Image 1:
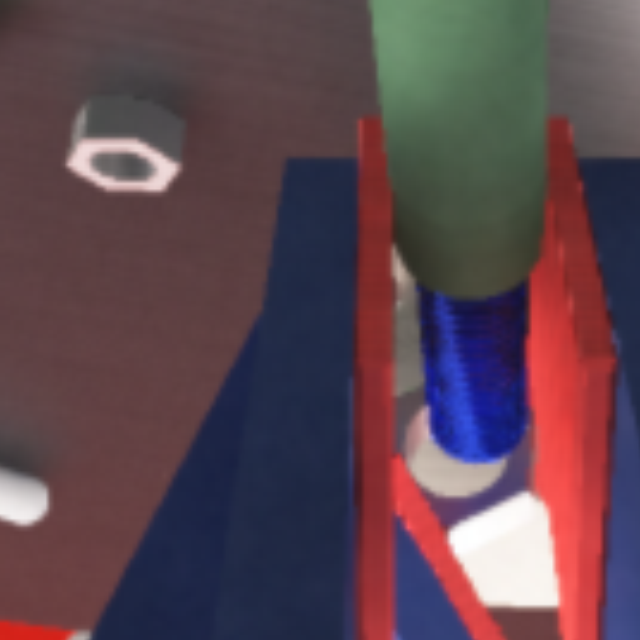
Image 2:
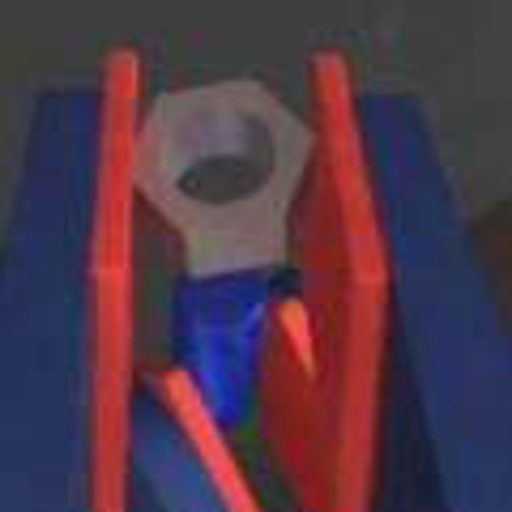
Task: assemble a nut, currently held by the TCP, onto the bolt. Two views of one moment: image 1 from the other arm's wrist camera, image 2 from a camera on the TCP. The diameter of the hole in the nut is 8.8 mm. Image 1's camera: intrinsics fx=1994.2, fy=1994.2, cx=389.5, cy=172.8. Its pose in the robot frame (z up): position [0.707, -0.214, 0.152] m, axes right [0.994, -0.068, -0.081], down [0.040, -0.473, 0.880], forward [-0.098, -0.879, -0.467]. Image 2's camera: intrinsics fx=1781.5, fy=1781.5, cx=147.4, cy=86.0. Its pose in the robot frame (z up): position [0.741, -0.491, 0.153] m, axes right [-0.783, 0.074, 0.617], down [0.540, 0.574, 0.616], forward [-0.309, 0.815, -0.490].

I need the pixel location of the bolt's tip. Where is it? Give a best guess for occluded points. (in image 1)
[478, 422]

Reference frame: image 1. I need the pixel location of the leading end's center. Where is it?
[456, 446]

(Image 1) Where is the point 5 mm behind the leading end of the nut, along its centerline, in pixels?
[459, 466]

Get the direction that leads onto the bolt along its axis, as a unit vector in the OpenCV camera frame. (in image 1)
[-0.06, -0.58, -0.81]

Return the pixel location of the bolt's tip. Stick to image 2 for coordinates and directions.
[220, 287]

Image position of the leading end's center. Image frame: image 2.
[225, 201]

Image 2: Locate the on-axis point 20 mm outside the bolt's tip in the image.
[231, 179]

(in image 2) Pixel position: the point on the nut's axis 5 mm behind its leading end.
[221, 167]

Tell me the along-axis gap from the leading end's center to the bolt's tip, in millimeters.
9.3 mm

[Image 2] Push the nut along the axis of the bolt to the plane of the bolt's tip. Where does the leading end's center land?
[220, 250]

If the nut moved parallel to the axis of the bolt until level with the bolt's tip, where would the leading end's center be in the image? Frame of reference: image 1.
[453, 391]

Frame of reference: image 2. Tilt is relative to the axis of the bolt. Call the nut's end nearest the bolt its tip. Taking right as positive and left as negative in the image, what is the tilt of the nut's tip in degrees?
6°

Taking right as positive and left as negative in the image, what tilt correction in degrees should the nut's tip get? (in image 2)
-6°

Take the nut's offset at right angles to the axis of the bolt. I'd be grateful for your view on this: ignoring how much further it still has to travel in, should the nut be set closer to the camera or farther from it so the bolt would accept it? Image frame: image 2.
closer

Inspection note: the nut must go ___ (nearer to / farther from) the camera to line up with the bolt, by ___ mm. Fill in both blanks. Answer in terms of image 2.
Nearer to, 3.4 mm

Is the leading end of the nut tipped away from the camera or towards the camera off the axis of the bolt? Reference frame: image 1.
Towards
